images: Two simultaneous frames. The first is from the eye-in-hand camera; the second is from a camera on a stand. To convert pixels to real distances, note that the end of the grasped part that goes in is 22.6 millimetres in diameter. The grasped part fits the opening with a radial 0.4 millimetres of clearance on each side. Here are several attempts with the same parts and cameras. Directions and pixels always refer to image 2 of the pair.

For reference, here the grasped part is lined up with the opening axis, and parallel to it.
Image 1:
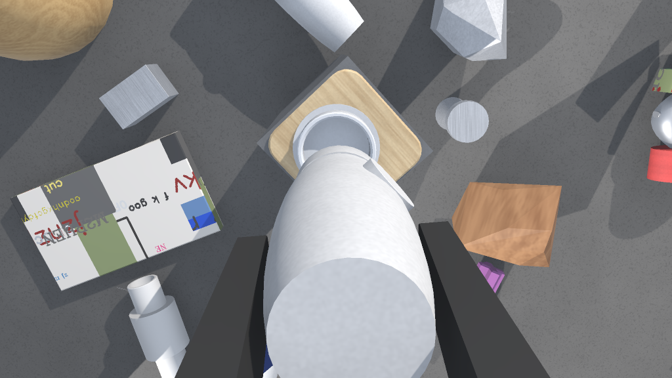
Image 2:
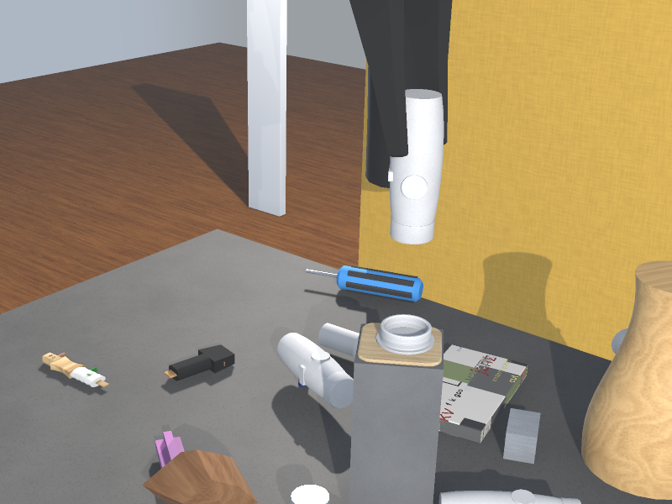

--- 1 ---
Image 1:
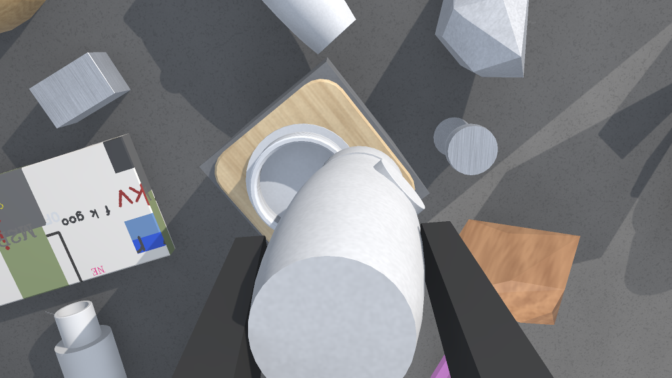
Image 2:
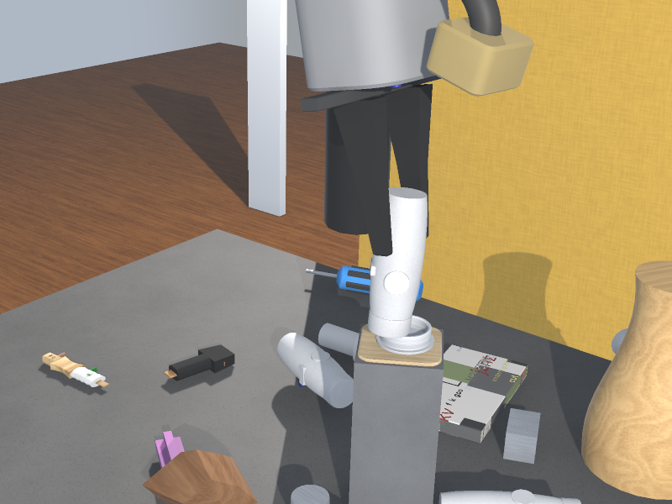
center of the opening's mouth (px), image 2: (406, 325)

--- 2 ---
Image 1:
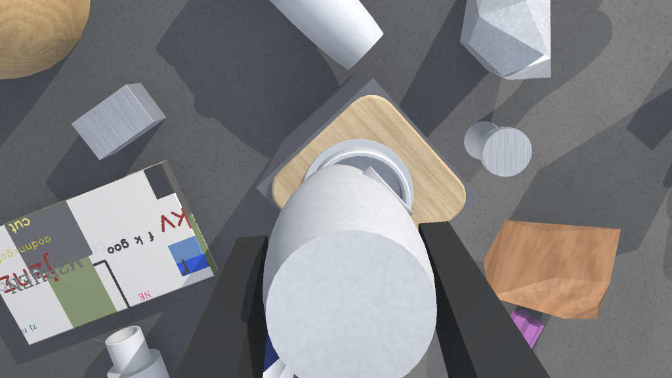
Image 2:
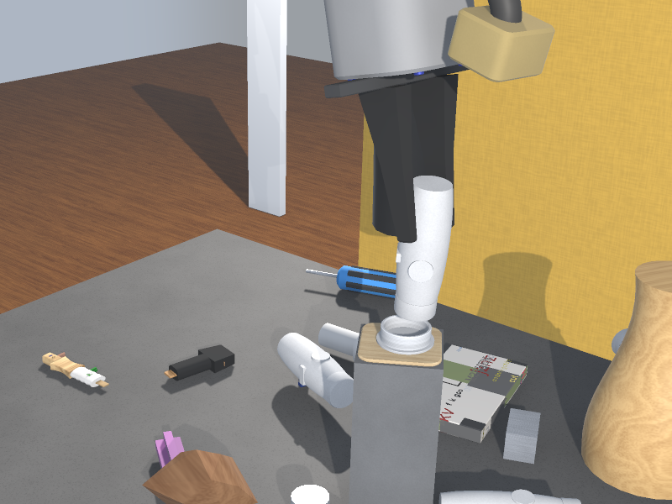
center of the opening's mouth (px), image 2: (406, 325)
